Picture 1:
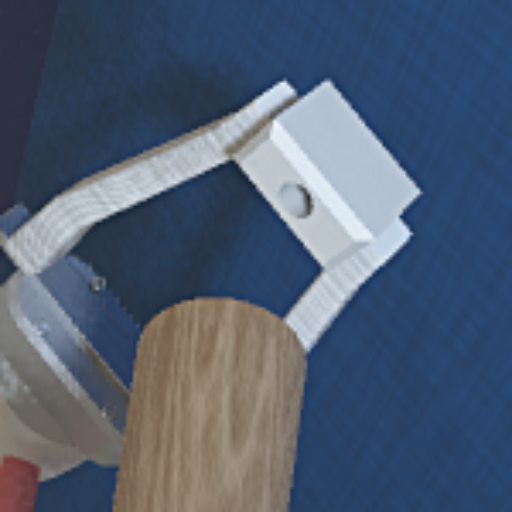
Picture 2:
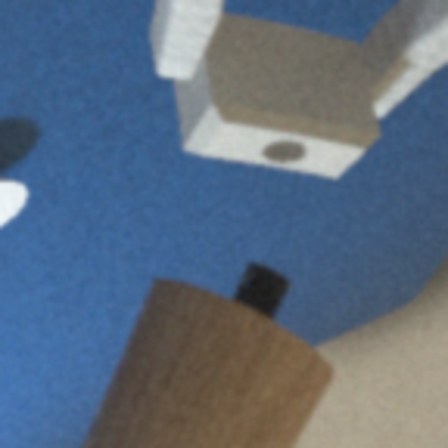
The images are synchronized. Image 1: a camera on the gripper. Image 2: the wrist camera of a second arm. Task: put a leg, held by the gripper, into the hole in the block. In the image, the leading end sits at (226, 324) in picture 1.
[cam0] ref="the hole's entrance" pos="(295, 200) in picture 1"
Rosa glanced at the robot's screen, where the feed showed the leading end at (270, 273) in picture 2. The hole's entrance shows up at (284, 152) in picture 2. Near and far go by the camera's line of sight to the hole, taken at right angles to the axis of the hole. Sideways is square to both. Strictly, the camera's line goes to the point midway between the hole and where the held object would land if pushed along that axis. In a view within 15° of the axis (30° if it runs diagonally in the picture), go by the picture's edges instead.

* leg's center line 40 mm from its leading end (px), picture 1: (204, 484)
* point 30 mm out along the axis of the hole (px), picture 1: (211, 271)
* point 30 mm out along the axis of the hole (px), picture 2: (305, 303)
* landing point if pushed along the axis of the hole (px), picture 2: (249, 120)
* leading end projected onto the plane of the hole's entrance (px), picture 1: (303, 253)
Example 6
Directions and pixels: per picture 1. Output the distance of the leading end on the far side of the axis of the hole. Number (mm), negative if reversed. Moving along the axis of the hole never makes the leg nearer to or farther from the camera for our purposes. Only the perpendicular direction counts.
8.8
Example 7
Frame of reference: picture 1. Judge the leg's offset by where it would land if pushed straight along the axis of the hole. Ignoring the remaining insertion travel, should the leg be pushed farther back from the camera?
No.
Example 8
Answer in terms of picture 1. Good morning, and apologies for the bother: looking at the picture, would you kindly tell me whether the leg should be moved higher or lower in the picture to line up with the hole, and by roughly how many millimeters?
Higher, by 9.6 mm
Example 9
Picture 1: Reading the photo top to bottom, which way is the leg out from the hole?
Toward the bottom
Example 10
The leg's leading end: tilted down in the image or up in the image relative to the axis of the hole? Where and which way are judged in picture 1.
up
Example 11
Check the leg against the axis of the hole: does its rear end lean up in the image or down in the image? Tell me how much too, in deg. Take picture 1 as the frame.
down, 25°
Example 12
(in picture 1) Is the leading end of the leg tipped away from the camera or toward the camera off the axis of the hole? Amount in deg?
away, 16°
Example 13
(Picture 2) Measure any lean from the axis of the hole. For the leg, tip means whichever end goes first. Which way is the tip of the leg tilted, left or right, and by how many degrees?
Right, 30 degrees
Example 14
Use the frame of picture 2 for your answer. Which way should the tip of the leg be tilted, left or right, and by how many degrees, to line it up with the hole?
Left, 30 degrees
